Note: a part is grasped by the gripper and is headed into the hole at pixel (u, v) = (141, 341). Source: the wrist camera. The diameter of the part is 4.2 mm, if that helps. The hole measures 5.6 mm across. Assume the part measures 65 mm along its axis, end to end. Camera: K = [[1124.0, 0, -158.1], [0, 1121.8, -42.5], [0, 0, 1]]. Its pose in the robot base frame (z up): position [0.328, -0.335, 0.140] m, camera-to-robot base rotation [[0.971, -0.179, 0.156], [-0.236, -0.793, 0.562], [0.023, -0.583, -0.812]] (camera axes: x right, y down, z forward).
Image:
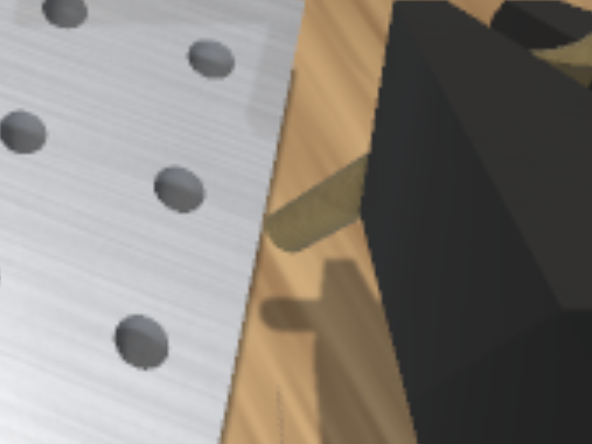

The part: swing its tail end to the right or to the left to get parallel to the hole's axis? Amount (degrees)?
3° left
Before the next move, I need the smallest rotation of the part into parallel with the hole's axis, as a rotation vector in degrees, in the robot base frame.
[-8, -1, 0]
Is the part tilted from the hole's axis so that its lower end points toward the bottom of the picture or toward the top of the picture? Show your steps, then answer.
Lower end at (286, 232)
30 mm back along its center line: (461, 129)
If it were straight, that would be at (426, 75)
The difference has a component of 53.9 px toward the bottom of the picture
At about 12.9 px/mm, that's 53.9 / 12.9 = 4.2 mm
Its tail end leans asin(4.2 / 30) = 8° that way, so its lower end points toward the top of the picture
Final answer: up
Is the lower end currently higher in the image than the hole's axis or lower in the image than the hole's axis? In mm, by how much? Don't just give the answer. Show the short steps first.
Lower end at (286, 232), hole at (141, 341)
Gap along the axis ≈ 15.7 mm
Pushed straight in, it lands at (235, 288)
Its miss has a component of 55.0 px toward the top of the picture
Scale that way ≈ 9.62 px/mm
Offset = 55.0 / 9.62 = 5.7 mm
Final answer: 5.7 mm higher
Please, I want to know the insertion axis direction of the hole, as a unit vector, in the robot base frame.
[0.00, 0.00, -1.00]
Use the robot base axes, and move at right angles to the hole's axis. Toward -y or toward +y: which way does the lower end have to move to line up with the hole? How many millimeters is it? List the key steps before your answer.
Move to the right ≈ -11.0 mm, along [0.97, -0.24, 0.00]
Move toward the bottom of the picture ≈ 5.7 mm, along [-0.24, -0.97, 0.00]
y: -11.0 × -0.24 + 5.7 × -0.97 = -2.9 mm
Final answer: 2.9 mm -y
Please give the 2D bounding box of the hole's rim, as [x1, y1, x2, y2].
[114, 314, 168, 369]
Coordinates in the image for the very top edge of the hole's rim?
(137, 314)
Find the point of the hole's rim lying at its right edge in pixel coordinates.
(168, 342)
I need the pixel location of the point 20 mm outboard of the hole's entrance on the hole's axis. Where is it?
(195, 273)
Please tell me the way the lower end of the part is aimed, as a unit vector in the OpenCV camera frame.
[-0.07, 0.46, 0.88]
